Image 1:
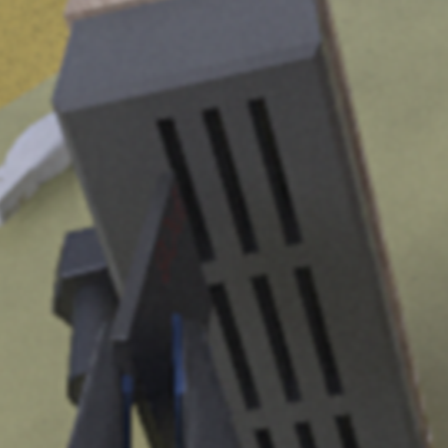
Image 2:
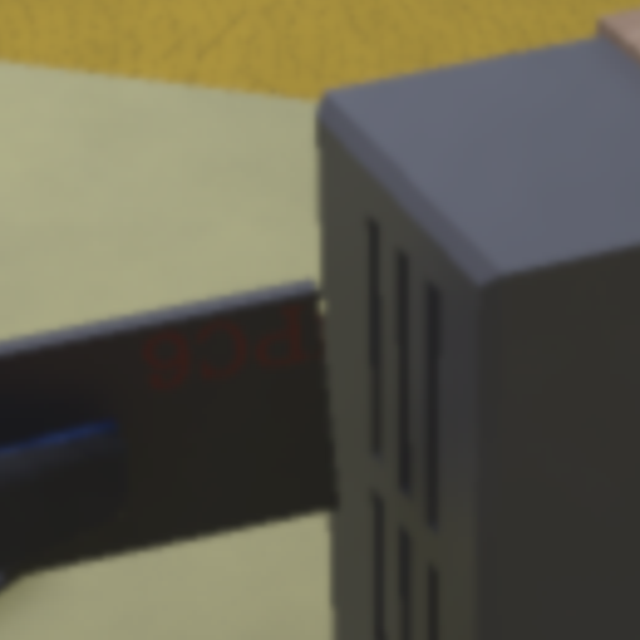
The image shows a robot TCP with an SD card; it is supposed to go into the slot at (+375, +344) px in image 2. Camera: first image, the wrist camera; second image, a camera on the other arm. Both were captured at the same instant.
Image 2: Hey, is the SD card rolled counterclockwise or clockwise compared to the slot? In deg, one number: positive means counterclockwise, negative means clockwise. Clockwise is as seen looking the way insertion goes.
-2
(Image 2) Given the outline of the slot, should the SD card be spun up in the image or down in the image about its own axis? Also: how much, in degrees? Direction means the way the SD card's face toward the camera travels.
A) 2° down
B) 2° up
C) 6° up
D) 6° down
B
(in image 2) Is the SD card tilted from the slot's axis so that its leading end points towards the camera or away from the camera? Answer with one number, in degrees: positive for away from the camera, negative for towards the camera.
-9
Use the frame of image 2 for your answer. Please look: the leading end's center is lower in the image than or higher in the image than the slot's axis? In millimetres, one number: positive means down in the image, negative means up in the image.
3.7
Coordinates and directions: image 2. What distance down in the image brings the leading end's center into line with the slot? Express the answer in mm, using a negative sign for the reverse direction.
-3.7
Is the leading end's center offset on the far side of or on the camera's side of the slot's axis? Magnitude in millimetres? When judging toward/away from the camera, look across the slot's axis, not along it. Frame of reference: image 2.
Far side, 3.7 mm
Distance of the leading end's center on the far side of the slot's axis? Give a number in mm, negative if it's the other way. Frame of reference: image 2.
3.7
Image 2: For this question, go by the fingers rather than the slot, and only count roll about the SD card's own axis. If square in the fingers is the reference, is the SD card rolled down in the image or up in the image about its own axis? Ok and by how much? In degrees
Up, 14°
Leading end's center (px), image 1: (187, 240)
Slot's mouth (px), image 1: (187, 192)
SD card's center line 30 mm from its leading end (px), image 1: (147, 401)
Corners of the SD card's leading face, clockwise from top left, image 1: (159, 172), (174, 170), (213, 304), (199, 305)
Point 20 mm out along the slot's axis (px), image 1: (182, 275)
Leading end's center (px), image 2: (327, 397)
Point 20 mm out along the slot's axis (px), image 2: (163, 392)
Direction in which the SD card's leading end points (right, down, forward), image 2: [0.97, -0.21, 0.10]
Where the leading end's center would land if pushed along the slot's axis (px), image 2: (371, 387)
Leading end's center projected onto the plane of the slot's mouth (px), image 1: (188, 223)
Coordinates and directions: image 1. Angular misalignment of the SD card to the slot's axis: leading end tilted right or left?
Right
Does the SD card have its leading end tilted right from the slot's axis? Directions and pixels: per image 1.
Yes
